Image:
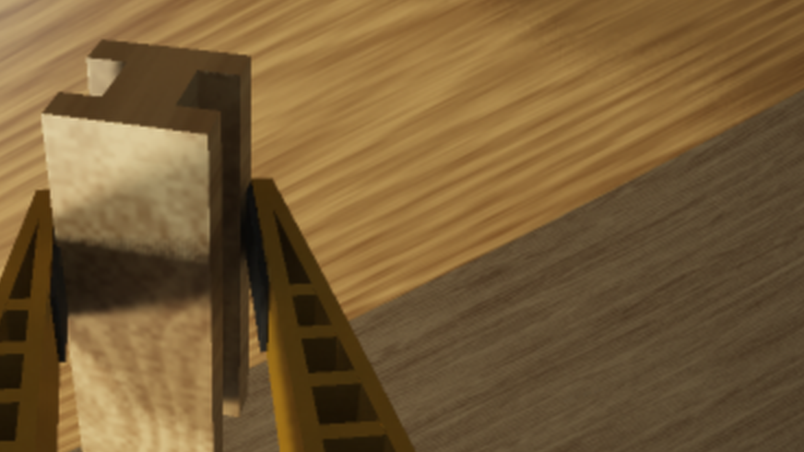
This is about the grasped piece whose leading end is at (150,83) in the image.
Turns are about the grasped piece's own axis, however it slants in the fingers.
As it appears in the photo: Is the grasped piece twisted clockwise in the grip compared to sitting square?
yes
